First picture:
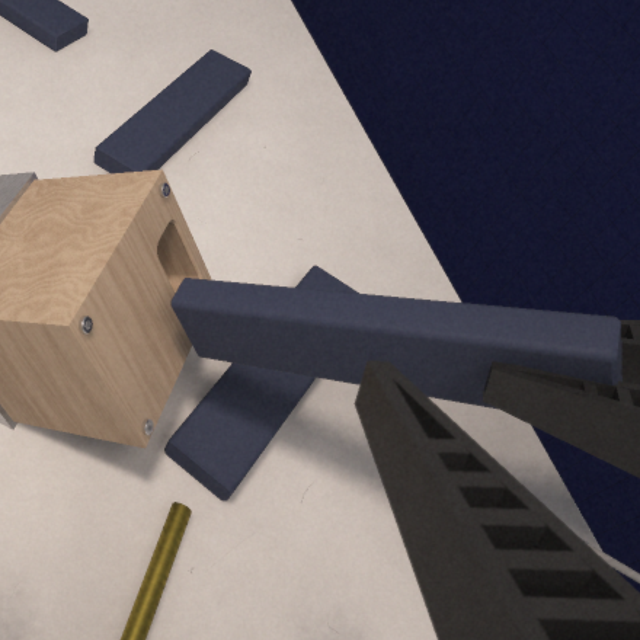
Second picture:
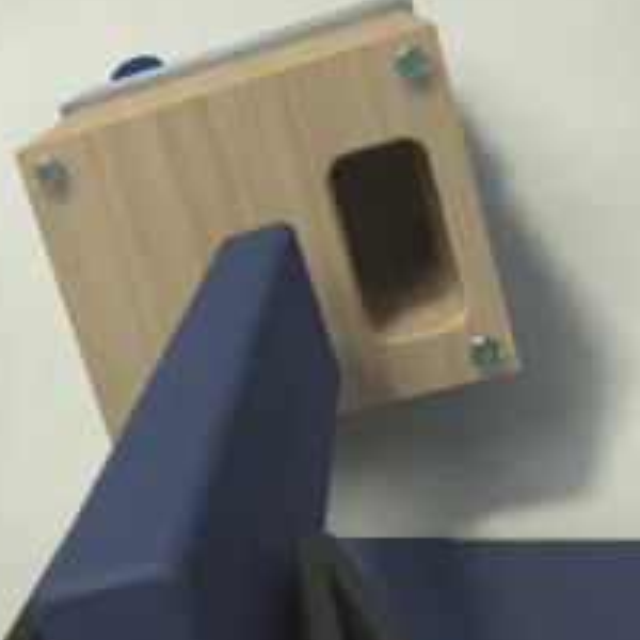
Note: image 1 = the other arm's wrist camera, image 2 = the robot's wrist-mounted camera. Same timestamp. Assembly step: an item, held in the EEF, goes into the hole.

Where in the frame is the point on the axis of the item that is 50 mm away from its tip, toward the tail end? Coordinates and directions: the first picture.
[327, 336]
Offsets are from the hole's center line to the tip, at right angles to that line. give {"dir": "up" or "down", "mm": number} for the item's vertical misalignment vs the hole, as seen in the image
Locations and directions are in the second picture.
{"dir": "down", "mm": 10}
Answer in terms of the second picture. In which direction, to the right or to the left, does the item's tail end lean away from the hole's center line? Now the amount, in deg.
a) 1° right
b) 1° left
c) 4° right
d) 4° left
d
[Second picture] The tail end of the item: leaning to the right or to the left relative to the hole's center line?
Left
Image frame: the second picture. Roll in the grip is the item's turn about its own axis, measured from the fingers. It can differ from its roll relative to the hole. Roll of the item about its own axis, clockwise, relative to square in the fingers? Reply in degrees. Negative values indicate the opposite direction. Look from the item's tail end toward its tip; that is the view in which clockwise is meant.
-21
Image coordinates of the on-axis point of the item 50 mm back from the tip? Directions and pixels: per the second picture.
[252, 414]
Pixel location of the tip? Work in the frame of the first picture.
[191, 317]
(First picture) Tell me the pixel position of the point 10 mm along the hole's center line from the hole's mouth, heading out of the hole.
[203, 267]
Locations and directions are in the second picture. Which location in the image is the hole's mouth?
[398, 242]
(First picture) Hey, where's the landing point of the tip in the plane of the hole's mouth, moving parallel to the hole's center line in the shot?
[161, 315]
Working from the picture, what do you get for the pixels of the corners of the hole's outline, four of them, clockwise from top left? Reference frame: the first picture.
[173, 217], [203, 282], [187, 314], [155, 249]
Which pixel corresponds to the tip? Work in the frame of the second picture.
[280, 310]
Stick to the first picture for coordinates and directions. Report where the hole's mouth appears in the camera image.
[180, 266]
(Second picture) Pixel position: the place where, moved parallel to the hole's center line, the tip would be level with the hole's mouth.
[281, 292]
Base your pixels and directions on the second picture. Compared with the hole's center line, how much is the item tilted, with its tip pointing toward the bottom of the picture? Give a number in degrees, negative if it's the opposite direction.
-1
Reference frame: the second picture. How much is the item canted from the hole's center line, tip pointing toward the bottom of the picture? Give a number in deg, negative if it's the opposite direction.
-1
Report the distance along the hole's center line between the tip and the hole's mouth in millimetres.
12 mm
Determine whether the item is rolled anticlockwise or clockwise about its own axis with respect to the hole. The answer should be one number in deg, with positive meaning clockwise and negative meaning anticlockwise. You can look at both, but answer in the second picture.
-2
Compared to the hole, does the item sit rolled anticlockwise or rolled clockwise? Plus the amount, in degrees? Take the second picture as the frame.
Anticlockwise, 2°
